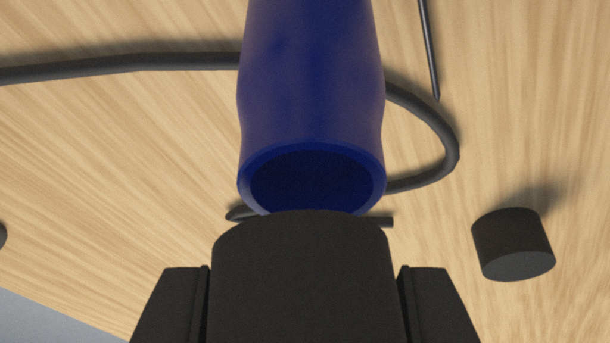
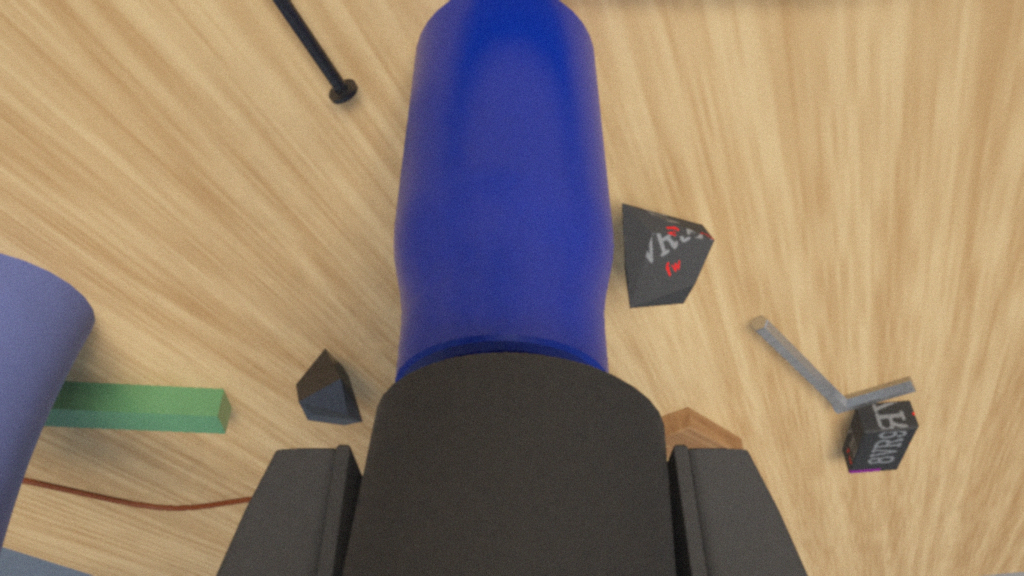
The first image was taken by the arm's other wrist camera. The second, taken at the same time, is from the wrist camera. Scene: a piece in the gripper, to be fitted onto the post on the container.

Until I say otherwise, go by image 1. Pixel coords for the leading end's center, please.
x=300, y=251
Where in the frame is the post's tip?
x=311, y=189
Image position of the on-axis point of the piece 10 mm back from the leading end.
x=303, y=301
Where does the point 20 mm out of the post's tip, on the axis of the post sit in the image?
x=312, y=285
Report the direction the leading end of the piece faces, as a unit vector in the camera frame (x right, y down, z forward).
[-0.06, -0.82, 0.56]
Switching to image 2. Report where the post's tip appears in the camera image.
x=502, y=395
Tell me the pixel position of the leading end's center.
x=519, y=432
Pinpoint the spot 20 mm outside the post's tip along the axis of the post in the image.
x=501, y=541
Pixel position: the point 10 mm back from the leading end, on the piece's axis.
x=514, y=511
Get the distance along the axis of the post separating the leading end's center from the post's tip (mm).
9 mm
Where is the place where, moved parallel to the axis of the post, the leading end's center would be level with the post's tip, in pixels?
x=518, y=365
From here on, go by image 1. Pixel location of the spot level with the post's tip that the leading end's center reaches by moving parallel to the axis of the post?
x=300, y=212
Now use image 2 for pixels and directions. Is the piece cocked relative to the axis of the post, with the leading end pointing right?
Yes
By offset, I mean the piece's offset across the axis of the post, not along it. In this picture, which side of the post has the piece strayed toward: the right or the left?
It has strayed toward the right.
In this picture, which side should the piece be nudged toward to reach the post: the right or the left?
It should be nudged toward the left.
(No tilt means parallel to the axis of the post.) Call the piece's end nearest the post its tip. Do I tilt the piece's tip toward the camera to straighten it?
Yes.
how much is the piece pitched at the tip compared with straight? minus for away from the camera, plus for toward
-3°
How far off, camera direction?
8 mm too close to the camera.
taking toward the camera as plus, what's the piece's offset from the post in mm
+8 mm
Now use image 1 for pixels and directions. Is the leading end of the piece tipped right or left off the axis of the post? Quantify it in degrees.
Left, 4°
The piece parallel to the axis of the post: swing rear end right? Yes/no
No
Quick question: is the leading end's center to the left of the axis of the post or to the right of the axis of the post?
Left
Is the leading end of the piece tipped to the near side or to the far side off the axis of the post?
Near side
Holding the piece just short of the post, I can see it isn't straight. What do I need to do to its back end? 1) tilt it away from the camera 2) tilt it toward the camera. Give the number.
2
